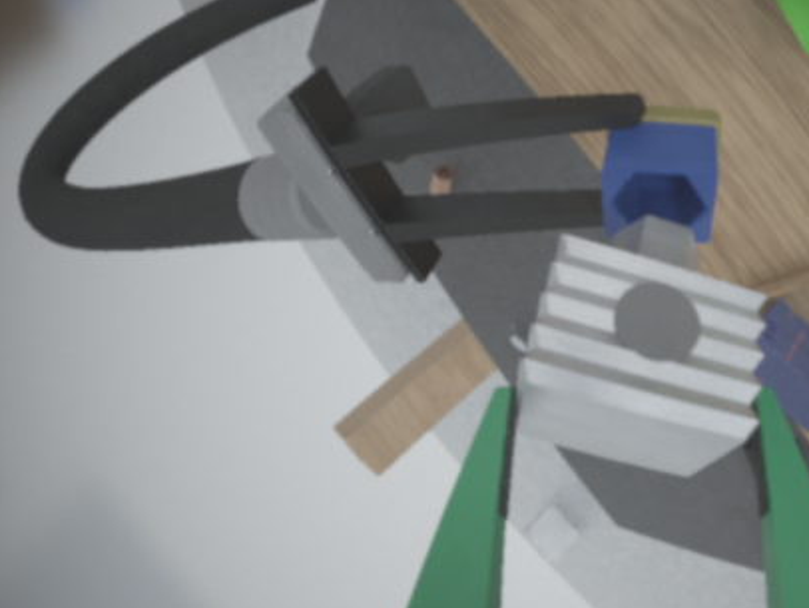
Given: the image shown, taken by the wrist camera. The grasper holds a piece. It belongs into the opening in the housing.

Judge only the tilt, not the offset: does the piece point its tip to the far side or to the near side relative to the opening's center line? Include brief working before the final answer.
Tip at (658, 244)
50 mm back along its center line: (622, 421)
If it were straight, that would be at (644, 419)
The difference has a component of 5.0 px to the far side
At about 1.84 px/mm, that's 5.0 / 1.84 = 2.7 mm
Its back end leans asin(2.7 / 50) = 3° that way, so its tip points to the near side
Answer: Near side

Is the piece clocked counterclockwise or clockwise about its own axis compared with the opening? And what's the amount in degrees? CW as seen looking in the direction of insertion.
14 degrees clockwise

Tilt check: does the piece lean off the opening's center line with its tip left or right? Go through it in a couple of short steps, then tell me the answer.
Tip at (658, 244)
50 mm back along its center line: (622, 421)
If it were straight, that would be at (644, 419)
The difference has a component of 21.1 px left
At about 4.67 px/mm, that's 21.1 / 4.67 = 4.5 mm
Its back end leans asin(4.5 / 50) = 5° that way, so its tip points right
Answer: Right

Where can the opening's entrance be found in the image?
(658, 207)

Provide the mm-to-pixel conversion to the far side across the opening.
2.6

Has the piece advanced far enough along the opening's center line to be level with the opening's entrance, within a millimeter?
No

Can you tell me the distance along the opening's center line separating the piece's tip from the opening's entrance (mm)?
11.9

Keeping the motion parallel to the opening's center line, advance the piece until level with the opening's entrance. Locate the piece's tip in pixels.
(661, 213)
